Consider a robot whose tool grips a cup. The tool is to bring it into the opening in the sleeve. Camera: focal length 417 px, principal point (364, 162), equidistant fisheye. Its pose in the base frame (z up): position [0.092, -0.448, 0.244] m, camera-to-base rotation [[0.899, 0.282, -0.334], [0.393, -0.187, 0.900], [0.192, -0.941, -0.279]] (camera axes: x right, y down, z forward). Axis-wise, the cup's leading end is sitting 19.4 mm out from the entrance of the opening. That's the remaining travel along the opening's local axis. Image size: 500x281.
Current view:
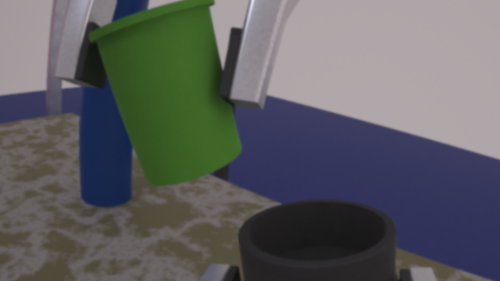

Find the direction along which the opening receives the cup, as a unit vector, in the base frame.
[0.18, 0.06, -0.98]

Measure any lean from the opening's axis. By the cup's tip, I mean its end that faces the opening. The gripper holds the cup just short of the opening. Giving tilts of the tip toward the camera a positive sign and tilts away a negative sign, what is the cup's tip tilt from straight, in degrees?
-4.3°

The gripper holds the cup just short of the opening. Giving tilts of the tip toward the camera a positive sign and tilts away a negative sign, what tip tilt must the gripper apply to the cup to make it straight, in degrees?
+4.3°

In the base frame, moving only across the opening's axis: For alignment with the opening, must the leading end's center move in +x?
yes

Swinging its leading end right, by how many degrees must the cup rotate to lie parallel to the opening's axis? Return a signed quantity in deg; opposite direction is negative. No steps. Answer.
-11.9

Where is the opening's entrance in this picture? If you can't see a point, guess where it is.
(316, 226)

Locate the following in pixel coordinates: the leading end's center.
(193, 162)

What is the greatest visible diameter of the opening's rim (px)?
139 px

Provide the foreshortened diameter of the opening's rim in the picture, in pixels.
58 px

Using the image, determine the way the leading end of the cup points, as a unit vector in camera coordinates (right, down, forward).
[0.18, 0.91, 0.38]

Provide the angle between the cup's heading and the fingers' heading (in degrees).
30.7°

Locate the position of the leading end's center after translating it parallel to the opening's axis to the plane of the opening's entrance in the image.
(202, 231)

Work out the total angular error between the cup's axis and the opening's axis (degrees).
12.6°
